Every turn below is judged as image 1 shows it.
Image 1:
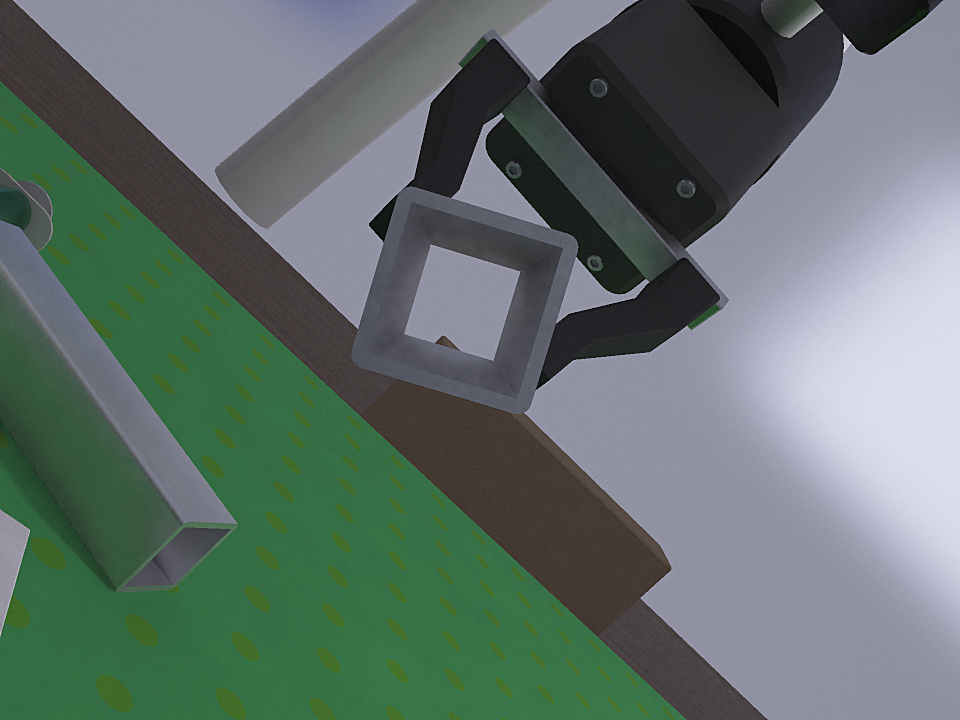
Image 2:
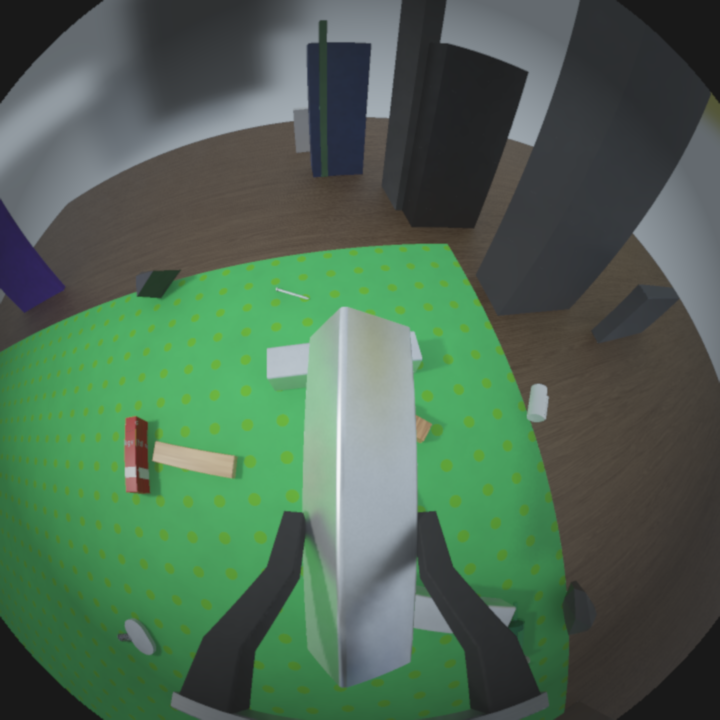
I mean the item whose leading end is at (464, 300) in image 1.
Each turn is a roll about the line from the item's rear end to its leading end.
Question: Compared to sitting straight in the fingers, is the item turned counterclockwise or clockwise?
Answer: counterclockwise
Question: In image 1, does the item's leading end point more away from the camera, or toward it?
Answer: toward
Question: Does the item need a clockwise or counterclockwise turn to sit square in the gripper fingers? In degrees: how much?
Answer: 31.7° clockwise
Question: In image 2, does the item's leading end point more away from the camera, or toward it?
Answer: away
